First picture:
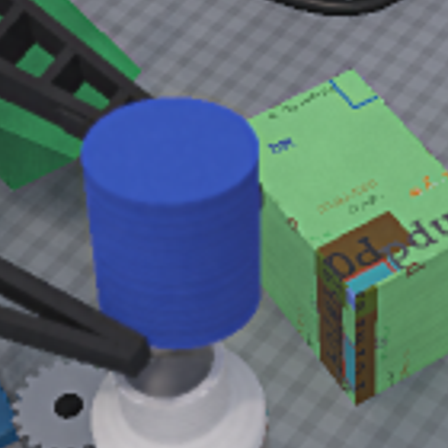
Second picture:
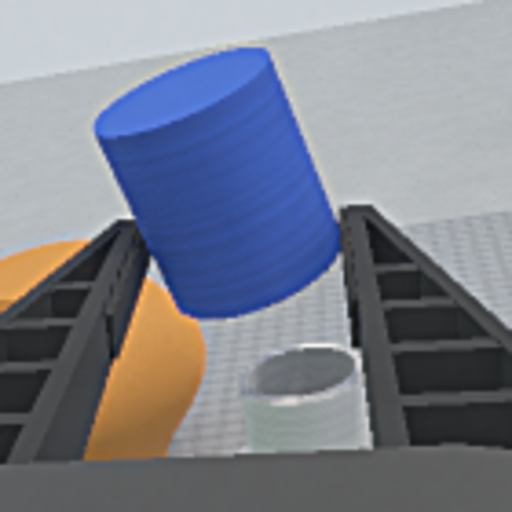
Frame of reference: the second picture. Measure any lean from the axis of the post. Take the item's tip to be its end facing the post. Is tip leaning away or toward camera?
away

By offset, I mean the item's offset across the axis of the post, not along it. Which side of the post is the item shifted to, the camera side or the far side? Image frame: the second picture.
The far side, 2.0 mm.

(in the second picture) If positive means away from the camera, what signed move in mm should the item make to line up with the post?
-2.0 mm

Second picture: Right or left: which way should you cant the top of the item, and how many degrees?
Right, 12 degrees

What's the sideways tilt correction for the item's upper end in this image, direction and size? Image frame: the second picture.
Right, 12°

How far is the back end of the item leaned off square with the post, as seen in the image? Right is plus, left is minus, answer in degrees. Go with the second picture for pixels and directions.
-12°

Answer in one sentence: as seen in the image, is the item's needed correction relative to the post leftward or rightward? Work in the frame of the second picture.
Its needed correction is rightward.
